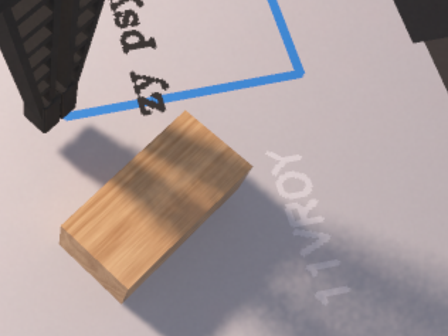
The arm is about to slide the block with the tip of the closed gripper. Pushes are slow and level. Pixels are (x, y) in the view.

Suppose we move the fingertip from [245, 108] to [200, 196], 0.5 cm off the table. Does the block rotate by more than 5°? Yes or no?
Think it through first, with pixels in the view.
In the view, it goes mostly down.
The center of mass is at [153, 206]. Projected to the push's height, it's at [151, 211].
The push's line passes right of the center of mass.
Pushing down, right of the center of mass, turns it clockwise.
Answer: Yes
